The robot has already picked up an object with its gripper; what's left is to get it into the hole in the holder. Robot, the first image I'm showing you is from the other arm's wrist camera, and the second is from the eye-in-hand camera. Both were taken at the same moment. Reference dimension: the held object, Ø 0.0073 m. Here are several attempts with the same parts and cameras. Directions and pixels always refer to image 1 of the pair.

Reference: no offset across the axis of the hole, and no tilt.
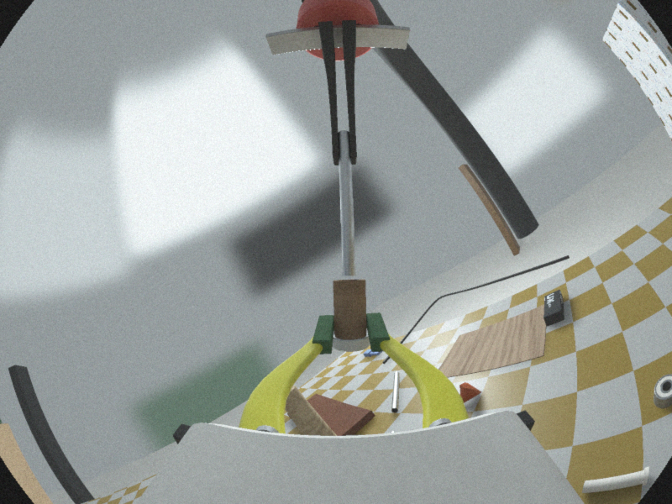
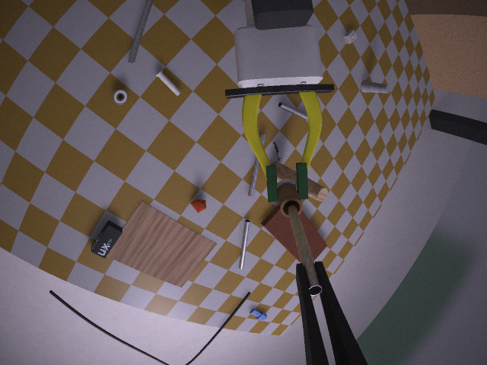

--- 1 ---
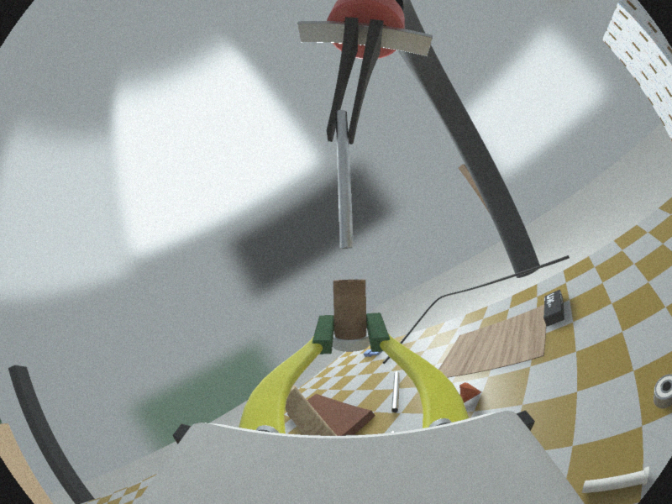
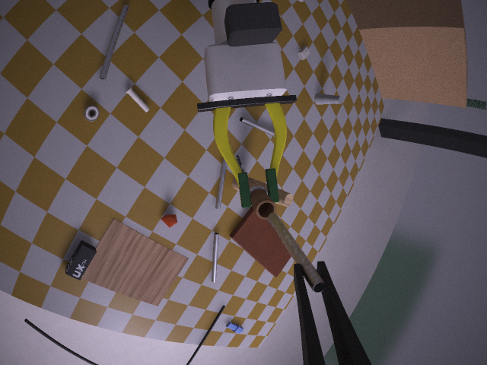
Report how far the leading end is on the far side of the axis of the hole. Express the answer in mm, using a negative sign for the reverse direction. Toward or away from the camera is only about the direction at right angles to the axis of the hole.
-1

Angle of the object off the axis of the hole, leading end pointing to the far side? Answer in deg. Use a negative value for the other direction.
0

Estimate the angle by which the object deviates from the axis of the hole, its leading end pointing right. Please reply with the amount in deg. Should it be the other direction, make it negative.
0

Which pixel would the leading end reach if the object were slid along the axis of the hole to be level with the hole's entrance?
[347, 280]

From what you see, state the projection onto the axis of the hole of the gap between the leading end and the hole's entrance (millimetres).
18

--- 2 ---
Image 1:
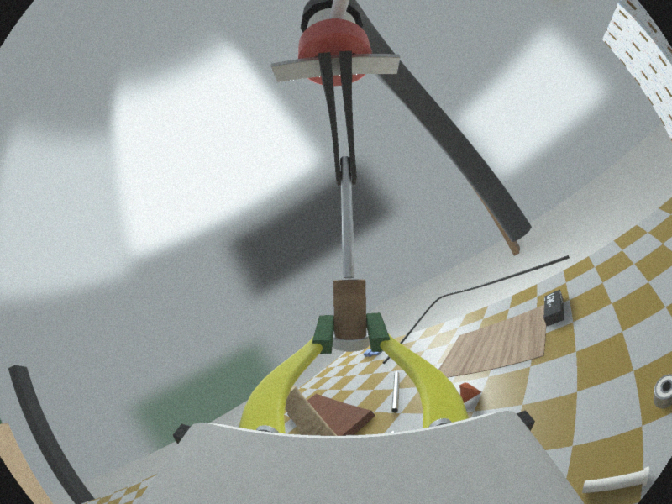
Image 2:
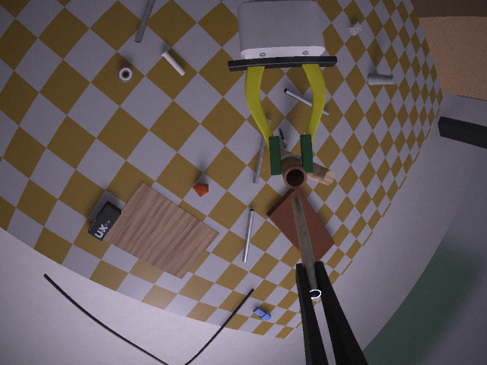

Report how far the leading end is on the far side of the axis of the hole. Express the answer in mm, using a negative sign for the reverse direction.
17

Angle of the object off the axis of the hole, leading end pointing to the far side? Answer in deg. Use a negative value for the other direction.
-10

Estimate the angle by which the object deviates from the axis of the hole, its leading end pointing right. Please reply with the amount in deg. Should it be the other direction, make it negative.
0

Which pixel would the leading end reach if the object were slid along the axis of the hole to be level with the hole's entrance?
[348, 278]

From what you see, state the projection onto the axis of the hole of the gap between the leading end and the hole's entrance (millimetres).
1

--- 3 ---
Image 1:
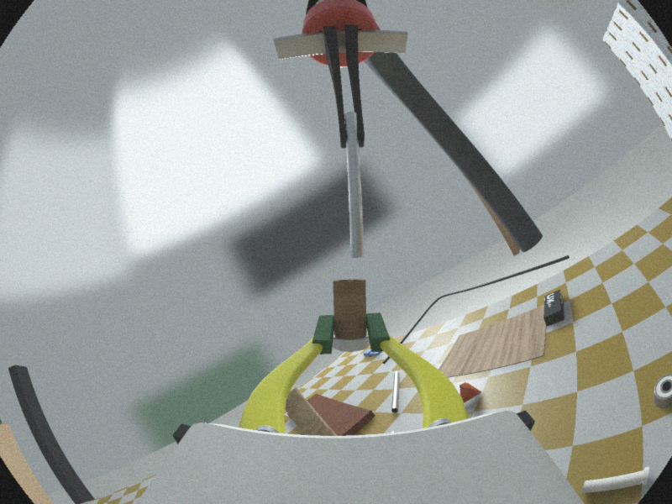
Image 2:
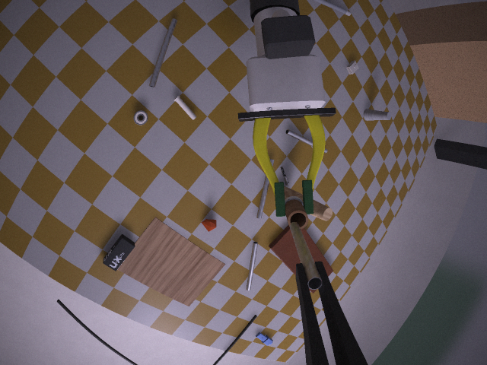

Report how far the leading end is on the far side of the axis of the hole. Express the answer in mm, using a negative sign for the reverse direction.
0

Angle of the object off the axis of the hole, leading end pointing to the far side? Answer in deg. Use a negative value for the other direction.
4

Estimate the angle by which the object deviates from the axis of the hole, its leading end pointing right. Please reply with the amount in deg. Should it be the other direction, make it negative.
0

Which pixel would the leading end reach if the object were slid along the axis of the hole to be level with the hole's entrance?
[358, 279]

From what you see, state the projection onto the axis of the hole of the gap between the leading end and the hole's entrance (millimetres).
12
